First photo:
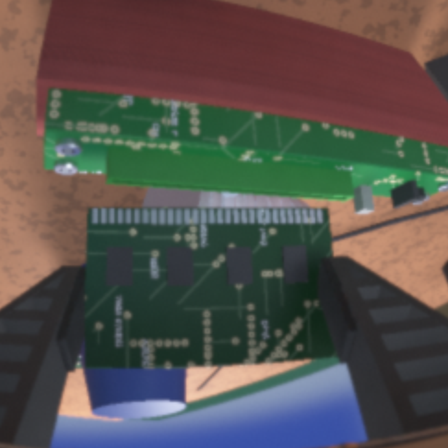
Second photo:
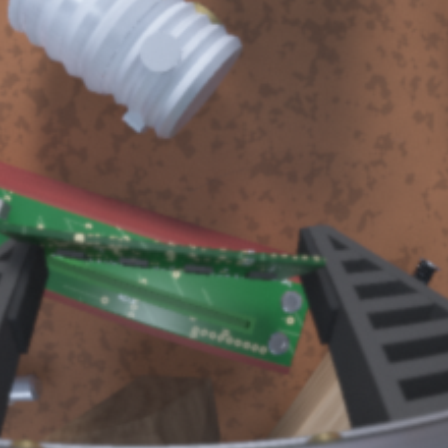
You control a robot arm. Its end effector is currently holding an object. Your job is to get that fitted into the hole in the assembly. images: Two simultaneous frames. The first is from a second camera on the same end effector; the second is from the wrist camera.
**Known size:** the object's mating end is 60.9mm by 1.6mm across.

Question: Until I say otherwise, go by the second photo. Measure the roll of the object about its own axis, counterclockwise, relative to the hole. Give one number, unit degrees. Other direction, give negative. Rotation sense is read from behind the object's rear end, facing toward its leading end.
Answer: +12
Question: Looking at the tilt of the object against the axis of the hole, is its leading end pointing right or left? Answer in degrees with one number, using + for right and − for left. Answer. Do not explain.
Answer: 0
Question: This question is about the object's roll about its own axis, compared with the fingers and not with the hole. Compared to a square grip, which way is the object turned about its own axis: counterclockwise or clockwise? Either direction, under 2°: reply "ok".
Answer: clockwise
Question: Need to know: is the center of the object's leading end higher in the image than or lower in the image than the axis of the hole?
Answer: higher
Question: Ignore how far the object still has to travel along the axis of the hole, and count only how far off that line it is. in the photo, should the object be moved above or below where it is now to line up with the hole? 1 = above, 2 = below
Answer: 2
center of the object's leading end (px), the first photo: (212, 208)
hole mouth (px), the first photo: (242, 190)
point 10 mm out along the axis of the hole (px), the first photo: (245, 232)
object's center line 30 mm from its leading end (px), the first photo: (217, 332)
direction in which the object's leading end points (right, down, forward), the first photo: [-0.02, -0.95, 0.31]
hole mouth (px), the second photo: (134, 289)
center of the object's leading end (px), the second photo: (162, 266)
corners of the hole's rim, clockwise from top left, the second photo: (29, 248), (248, 321), (246, 328), (27, 255)
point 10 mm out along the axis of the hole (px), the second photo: (131, 287)
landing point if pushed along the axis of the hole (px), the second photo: (162, 267)
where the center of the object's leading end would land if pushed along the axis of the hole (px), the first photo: (212, 199)
